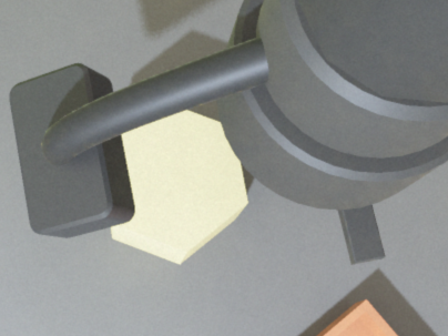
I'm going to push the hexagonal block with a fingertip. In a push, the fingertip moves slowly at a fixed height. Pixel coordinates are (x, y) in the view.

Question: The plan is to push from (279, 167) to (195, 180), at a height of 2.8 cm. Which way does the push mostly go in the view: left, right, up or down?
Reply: left

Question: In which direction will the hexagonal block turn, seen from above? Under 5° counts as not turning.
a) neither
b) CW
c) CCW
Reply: a
